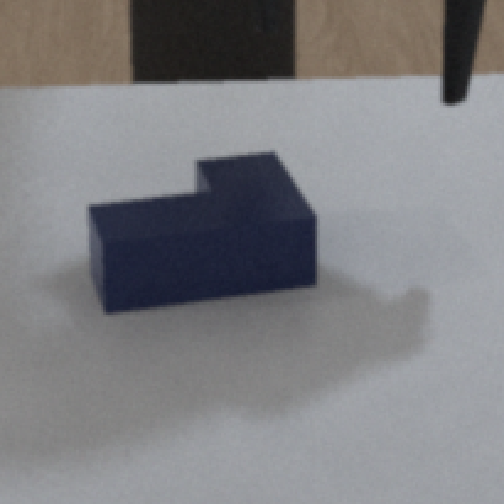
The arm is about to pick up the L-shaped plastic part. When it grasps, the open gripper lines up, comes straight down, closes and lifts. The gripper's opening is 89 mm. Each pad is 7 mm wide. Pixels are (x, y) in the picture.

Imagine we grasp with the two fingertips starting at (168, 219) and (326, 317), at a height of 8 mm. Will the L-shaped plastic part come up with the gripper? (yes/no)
yes
